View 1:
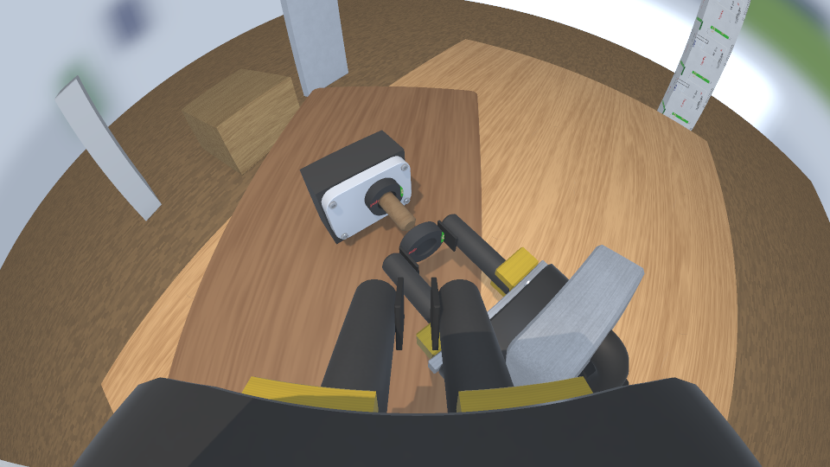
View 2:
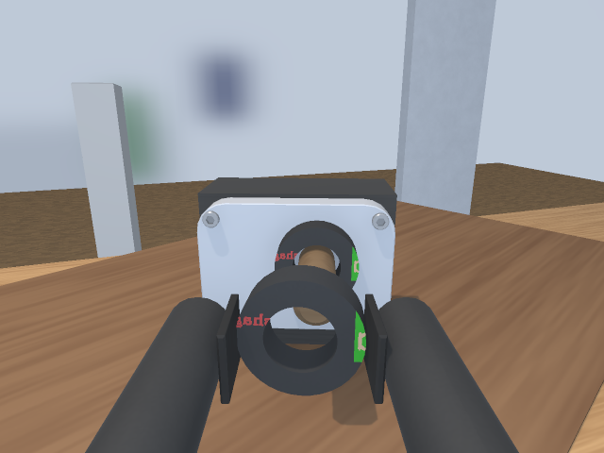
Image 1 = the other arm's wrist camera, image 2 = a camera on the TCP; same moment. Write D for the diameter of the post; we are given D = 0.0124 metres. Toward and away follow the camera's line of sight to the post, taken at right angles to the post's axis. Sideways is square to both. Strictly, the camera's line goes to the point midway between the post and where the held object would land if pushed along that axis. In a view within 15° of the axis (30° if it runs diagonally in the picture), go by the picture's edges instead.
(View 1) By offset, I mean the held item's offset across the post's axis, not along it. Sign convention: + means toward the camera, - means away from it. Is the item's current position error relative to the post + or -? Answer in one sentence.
The error is +.
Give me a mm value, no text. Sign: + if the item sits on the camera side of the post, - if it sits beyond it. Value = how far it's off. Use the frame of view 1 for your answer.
5
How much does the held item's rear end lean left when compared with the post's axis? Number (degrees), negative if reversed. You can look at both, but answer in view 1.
3
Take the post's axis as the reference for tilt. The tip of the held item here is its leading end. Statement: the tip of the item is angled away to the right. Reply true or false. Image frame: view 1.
true
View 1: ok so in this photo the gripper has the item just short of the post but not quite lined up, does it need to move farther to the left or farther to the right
farther to the right
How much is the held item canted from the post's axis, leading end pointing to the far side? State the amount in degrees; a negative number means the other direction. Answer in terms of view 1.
1
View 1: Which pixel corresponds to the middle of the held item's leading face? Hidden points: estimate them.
[418, 237]
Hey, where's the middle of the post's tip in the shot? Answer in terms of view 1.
[409, 225]
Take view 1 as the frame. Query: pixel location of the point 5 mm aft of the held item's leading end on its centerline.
[422, 243]
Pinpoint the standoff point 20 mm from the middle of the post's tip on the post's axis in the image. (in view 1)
[428, 246]
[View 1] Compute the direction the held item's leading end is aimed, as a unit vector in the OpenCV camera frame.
[-0.54, -0.68, 0.50]
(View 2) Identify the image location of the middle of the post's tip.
[315, 309]
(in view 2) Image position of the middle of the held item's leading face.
[304, 320]
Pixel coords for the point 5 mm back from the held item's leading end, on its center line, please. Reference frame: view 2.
[301, 331]
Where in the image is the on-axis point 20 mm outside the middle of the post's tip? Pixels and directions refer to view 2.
[314, 353]
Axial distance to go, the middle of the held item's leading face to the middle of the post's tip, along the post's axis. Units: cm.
1.3 cm
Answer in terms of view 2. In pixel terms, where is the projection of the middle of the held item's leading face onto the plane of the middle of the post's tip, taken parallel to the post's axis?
[305, 294]
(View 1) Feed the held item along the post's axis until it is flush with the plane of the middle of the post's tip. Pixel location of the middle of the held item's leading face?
[406, 224]
